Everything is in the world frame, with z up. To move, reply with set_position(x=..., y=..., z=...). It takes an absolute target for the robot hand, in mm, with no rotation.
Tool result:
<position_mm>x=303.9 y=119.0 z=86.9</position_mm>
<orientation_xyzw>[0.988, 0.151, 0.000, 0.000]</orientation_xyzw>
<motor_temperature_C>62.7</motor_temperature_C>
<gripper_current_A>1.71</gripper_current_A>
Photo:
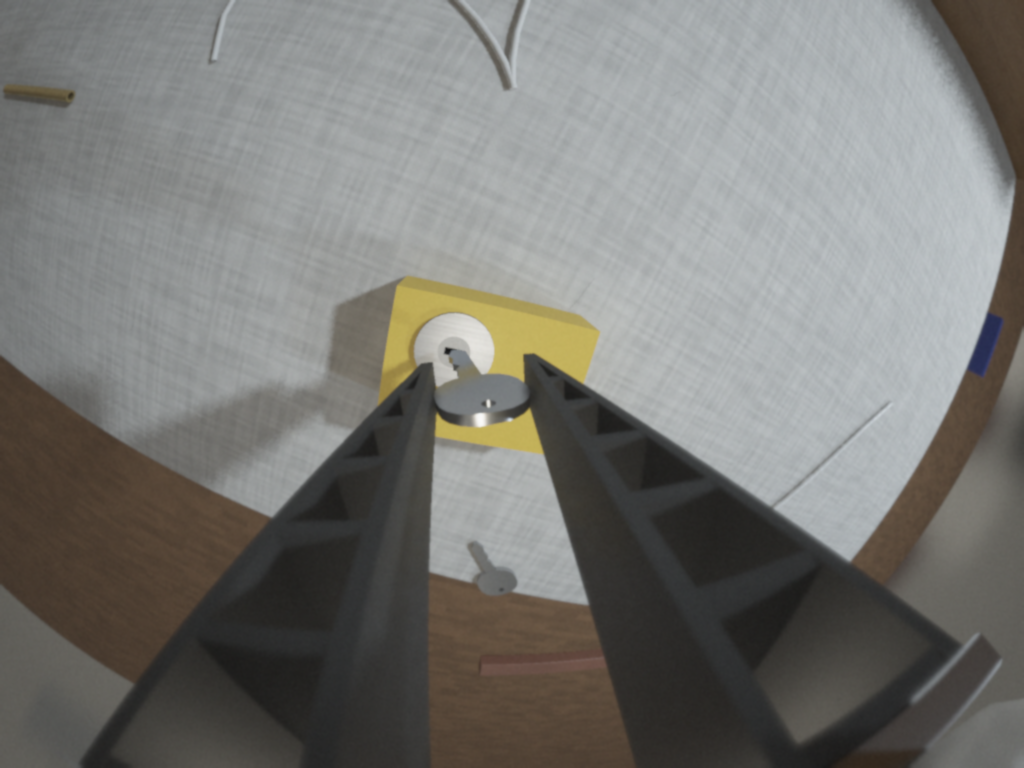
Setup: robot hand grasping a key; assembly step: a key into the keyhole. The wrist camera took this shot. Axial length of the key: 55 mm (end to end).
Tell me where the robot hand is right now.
x=303.9 y=119.0 z=86.9
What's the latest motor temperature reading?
62.7 C
